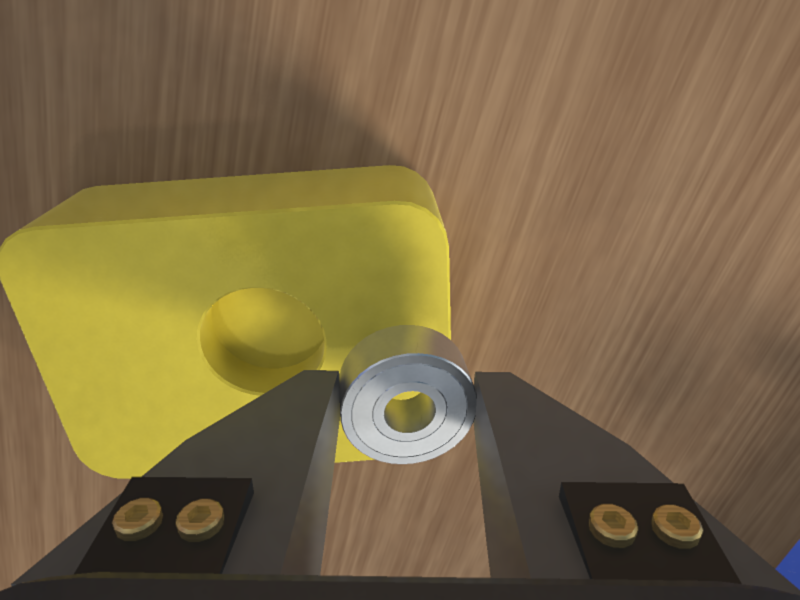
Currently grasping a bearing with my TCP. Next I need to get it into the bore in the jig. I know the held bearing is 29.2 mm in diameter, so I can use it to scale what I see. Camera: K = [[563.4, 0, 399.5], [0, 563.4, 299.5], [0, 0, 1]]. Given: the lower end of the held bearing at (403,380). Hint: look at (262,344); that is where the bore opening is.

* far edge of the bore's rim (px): (260,393)
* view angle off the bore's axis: 33.4°
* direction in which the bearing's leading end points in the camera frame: [-0.12, -0.46, 0.88]
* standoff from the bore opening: 12.4 mm
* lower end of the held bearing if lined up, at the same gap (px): (252,373)
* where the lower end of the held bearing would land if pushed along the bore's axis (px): (400,350)
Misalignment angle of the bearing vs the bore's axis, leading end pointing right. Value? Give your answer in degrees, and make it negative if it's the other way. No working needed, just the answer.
-4.2
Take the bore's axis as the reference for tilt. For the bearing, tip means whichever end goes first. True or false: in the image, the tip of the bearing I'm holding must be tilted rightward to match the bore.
True
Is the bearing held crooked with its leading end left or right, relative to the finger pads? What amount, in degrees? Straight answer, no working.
left, 7.7°
